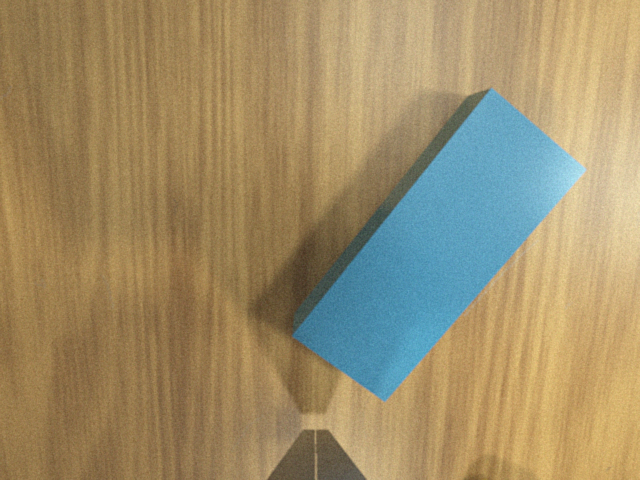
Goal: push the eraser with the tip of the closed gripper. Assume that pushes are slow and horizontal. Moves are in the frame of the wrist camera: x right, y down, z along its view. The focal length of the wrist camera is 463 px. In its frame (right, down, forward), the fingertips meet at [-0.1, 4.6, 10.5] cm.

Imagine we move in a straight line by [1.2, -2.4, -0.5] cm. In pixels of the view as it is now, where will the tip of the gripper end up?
[372, 342]

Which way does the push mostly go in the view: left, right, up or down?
up

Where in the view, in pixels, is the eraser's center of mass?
[426, 248]

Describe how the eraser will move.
It slides along with almost no turn.
